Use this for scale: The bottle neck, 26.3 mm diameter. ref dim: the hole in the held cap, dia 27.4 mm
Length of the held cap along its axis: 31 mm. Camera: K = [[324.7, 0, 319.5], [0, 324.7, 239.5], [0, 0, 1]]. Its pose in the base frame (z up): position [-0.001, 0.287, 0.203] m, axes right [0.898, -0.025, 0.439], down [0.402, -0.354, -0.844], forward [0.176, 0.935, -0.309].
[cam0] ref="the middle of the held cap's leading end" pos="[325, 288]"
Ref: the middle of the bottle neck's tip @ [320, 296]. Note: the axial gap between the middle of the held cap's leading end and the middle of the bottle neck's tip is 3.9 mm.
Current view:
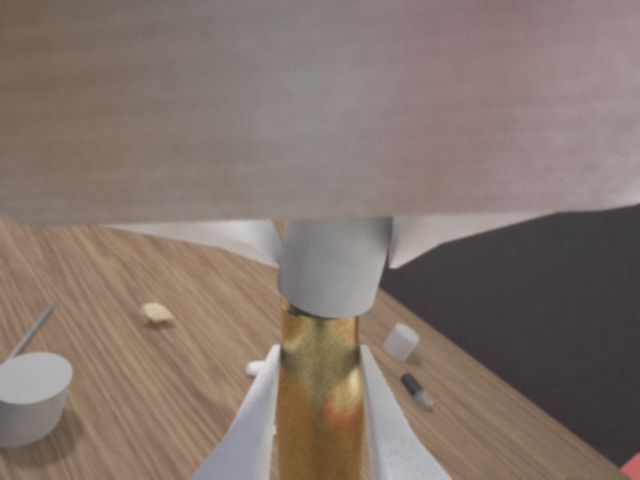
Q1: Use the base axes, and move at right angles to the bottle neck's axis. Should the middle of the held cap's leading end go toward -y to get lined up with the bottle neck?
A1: no

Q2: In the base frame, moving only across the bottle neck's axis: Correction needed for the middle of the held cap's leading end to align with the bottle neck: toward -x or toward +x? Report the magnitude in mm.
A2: -x, 1 mm

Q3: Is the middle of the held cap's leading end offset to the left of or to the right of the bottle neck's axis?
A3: right

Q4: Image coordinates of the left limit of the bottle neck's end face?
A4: [281, 295]

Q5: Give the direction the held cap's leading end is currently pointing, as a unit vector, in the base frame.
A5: [0.27, 0.04, -0.96]

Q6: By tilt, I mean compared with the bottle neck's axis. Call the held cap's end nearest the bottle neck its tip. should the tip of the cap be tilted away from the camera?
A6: no

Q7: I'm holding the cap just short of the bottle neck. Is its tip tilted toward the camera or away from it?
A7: Away from the camera.

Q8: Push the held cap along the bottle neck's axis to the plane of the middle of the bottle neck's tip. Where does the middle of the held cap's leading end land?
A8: [325, 299]

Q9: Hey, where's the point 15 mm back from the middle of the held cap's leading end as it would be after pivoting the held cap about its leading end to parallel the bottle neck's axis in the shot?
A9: [325, 244]

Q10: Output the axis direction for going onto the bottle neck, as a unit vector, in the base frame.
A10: [0.44, 0.00, -0.90]

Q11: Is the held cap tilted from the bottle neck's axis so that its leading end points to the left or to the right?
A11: left

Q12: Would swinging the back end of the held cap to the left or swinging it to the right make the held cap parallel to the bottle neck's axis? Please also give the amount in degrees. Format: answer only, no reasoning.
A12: left, 10°

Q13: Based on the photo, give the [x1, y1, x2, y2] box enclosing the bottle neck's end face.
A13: [281, 278, 358, 318]
